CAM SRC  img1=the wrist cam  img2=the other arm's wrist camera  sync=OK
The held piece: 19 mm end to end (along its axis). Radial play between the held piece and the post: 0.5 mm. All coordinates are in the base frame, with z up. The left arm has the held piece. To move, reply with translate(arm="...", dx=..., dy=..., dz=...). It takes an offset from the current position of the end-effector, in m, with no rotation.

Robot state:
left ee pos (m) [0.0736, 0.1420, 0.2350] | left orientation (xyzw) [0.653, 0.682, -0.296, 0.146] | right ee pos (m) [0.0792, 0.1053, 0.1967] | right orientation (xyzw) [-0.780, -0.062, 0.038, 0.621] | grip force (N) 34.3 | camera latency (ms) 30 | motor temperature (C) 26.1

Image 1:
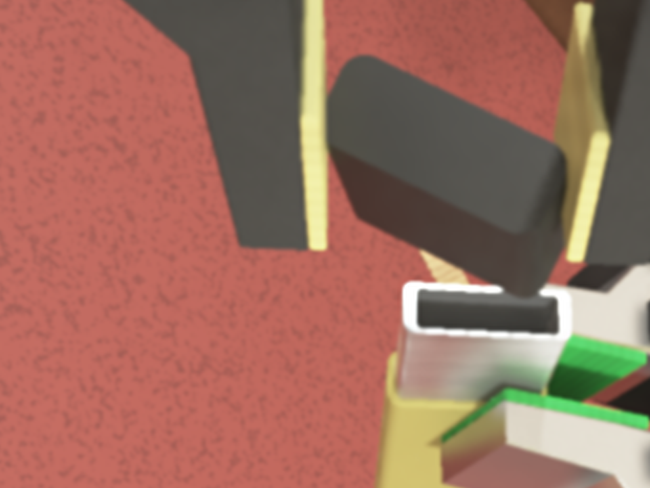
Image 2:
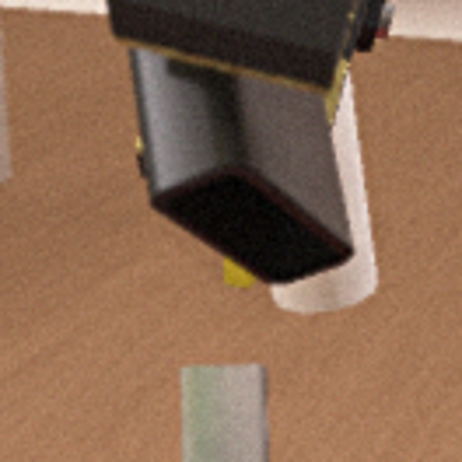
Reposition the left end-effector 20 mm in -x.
translate(arm="left", dx=-0.0200, dy=0.0000, dz=0.0000)
